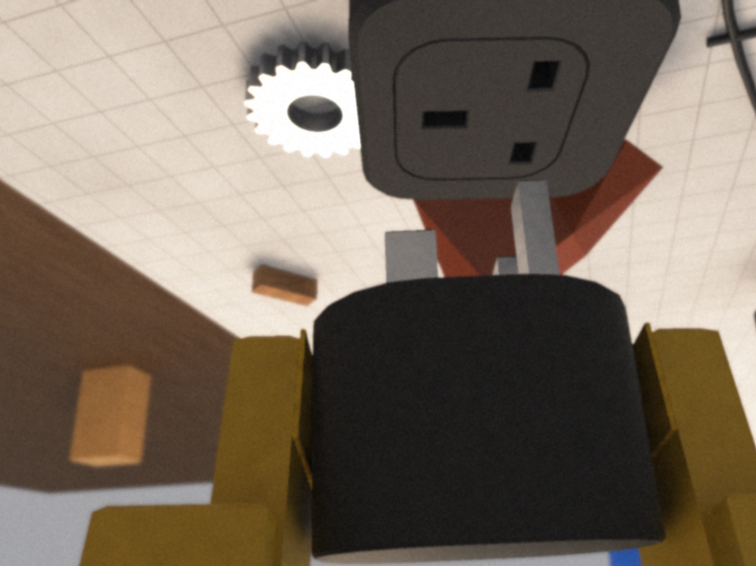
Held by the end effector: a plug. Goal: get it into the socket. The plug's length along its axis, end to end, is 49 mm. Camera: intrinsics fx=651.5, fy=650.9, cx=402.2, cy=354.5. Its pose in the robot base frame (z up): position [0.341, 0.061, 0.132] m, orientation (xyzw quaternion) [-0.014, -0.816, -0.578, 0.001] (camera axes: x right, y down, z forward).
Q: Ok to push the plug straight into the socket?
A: No. Move the plug 6.0 mm right and 13.2 mm away from the camera. Then push it straight in.

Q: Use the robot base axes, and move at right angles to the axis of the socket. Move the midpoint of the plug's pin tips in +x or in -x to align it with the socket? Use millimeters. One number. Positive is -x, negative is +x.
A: 7.4

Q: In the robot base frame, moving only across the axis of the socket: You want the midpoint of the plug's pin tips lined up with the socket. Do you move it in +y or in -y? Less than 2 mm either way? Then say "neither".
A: +y

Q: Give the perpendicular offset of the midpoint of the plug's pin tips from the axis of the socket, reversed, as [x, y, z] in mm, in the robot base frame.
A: [-7.4, 12.5, 0.0]

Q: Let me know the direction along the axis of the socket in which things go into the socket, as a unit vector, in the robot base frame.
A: [0.00, 0.00, -1.00]
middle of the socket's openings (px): [483, 119]
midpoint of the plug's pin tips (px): [456, 233]
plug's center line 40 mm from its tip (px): [476, 485]
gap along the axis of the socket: 32.0 mm
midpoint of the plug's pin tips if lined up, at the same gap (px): [494, 267]
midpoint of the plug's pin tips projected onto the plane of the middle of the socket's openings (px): [448, 72]
